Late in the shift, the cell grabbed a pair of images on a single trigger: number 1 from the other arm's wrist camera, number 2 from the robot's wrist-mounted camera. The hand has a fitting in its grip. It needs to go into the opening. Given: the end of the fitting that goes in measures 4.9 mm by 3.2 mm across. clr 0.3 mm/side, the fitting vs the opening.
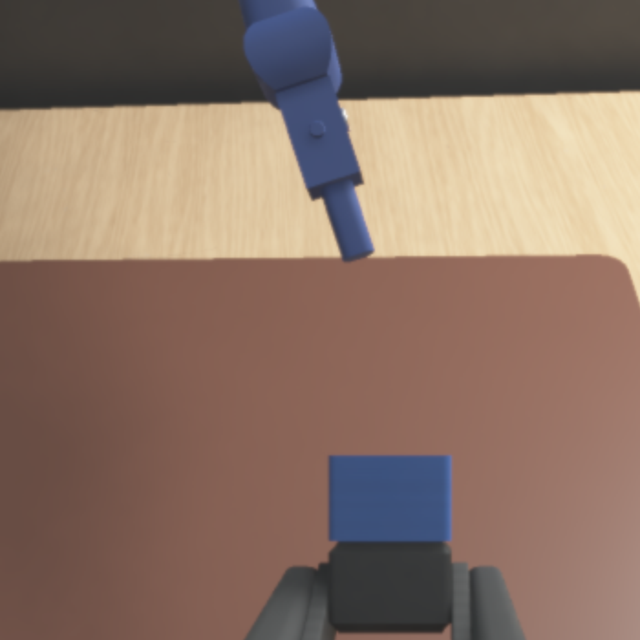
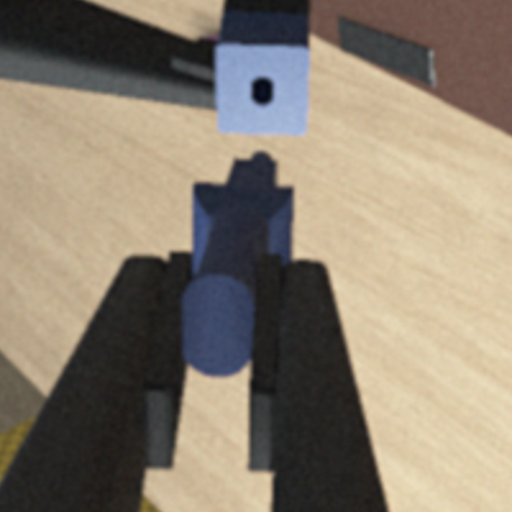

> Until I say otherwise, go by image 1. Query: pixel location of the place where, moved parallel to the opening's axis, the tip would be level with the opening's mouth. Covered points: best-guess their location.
[358, 458]

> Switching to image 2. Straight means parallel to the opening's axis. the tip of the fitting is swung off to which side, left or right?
right

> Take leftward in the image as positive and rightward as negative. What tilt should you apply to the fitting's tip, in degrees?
3°

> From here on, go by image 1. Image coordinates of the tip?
[359, 256]

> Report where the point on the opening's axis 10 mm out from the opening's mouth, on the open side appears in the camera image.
[392, 387]

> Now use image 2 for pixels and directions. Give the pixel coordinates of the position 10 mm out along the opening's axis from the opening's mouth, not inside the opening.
[260, 124]

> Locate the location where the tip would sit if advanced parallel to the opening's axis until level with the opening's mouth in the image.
[268, 64]

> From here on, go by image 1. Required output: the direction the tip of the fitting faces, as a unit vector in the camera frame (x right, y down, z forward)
[0.31, 0.95, 0.03]

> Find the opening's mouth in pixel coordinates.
[392, 457]

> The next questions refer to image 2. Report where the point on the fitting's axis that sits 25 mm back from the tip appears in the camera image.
[245, 223]

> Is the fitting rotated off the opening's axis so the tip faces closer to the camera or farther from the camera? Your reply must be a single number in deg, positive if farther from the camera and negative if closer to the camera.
18

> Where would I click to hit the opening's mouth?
[262, 91]

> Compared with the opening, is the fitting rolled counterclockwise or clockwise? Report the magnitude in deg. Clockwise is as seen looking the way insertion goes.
0 degrees

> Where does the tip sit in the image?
[261, 166]

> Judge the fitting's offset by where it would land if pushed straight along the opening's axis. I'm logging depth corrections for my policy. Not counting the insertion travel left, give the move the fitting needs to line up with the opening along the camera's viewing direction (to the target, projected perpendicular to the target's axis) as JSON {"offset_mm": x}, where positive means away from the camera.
{"offset_mm": 4.9}

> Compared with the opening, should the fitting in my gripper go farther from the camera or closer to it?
It should go farther from the camera.
